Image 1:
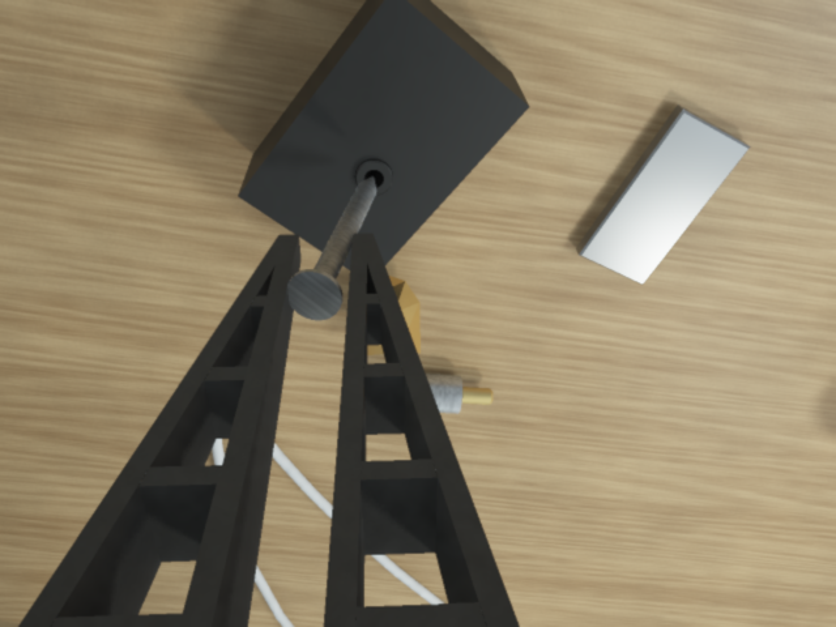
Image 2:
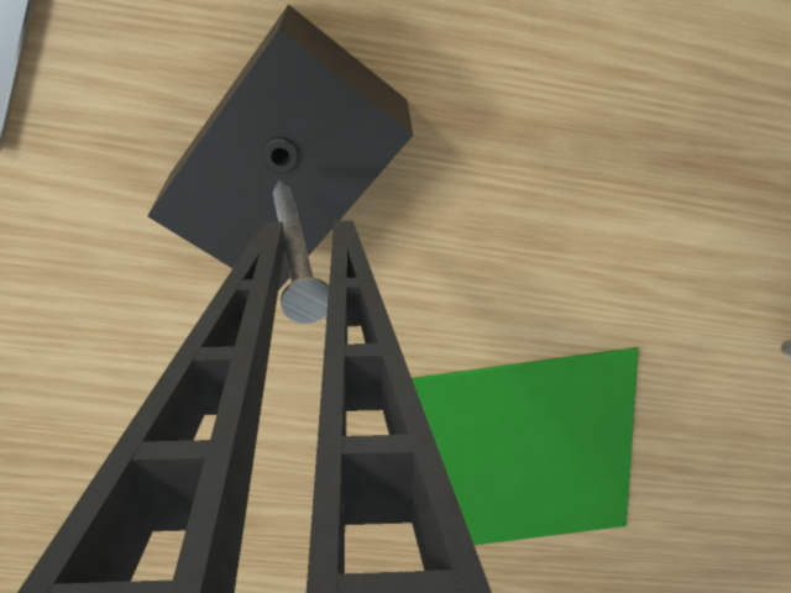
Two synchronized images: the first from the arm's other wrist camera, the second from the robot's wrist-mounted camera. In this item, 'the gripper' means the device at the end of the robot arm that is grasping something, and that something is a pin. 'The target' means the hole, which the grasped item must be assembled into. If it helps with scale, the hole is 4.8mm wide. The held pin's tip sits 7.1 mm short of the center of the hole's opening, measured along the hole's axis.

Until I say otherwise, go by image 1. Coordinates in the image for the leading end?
[372, 178]
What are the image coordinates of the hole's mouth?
[374, 179]
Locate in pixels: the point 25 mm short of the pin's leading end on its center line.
[348, 226]
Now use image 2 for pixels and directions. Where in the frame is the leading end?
[279, 181]
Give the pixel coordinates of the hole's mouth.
[280, 156]
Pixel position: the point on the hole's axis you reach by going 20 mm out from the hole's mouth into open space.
[272, 191]
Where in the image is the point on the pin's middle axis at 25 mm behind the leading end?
[291, 231]
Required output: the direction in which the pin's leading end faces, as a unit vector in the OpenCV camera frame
[-0.23, -0.56, 0.80]
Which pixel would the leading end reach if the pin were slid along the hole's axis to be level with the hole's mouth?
[282, 169]
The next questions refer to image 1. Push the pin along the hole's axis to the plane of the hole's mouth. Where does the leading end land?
[372, 166]
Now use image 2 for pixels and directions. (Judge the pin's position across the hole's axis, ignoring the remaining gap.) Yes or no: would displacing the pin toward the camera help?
Yes
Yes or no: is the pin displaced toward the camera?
No
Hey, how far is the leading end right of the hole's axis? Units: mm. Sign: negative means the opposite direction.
1.2
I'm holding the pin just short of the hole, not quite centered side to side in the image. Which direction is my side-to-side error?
Rightward.
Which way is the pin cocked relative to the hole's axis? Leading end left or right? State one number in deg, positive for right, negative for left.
-11
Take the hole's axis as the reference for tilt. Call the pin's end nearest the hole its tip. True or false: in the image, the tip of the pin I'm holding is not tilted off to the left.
False
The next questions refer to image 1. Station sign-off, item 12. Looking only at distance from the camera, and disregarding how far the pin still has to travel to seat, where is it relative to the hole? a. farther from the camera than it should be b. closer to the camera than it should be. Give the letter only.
b
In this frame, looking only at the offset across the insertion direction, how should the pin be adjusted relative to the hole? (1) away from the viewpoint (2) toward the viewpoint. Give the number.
1
